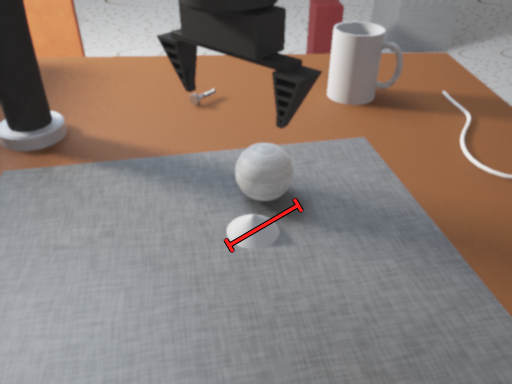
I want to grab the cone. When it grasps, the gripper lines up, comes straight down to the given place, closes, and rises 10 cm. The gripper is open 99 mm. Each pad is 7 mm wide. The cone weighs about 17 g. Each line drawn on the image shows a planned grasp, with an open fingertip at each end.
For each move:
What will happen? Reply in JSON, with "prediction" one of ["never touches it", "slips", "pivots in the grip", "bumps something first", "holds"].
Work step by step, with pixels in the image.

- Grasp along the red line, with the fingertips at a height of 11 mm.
Open fingertips: [229, 245] and [298, 205]
Way in: clear.
The fingers overlap it by 6 mm from their tips.
They meet a corner or a slope.
That's too steep for friction to hold.
Answer: {"prediction": "slips"}
